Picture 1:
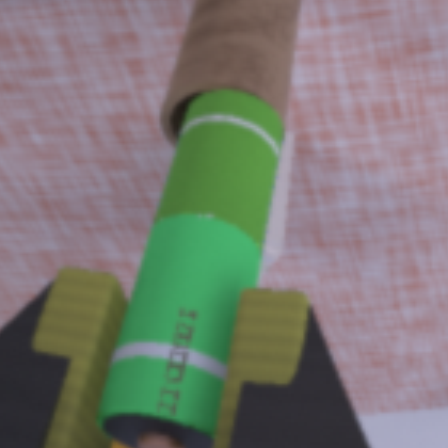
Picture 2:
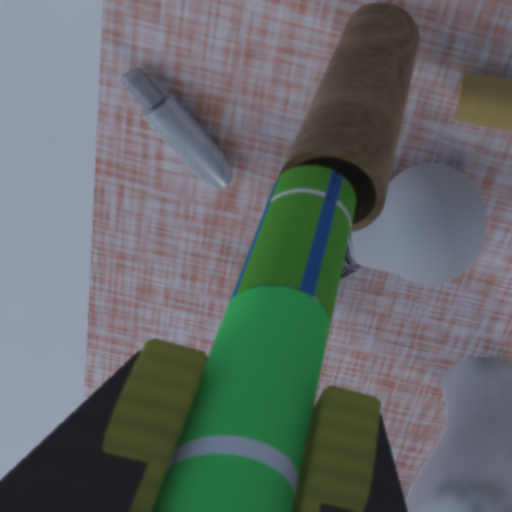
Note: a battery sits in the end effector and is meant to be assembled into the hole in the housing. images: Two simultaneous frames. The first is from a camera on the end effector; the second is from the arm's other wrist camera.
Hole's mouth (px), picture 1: (221, 129)
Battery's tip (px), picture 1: (235, 124)
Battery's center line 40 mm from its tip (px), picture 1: (178, 363)
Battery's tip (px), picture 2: (314, 196)
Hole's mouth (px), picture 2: (331, 192)
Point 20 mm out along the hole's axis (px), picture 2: (297, 295)
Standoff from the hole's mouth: 0.4 mm
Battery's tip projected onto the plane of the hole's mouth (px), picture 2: (315, 194)
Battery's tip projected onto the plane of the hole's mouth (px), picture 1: (236, 122)

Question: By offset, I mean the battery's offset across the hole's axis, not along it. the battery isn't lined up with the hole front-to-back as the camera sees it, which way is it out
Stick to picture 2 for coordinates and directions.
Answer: back, away from the camera

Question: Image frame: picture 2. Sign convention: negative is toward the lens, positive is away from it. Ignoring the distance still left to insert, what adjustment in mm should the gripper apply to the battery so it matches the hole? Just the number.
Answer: -1.3

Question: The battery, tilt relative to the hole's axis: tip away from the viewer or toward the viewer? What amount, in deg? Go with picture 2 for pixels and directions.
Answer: 0°

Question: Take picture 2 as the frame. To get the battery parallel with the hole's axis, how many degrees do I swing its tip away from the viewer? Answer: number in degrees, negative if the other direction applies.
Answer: 0

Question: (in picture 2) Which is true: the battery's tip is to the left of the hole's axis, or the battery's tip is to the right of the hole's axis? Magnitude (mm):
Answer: Left, 2.5 mm

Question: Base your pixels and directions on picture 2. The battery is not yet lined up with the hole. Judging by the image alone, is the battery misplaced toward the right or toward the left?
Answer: Toward the left

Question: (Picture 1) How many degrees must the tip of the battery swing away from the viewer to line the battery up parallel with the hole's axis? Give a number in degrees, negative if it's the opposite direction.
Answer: 1

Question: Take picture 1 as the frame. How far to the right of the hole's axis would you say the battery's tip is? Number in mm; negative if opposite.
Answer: 1.9

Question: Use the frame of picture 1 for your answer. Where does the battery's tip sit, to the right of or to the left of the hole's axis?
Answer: Right
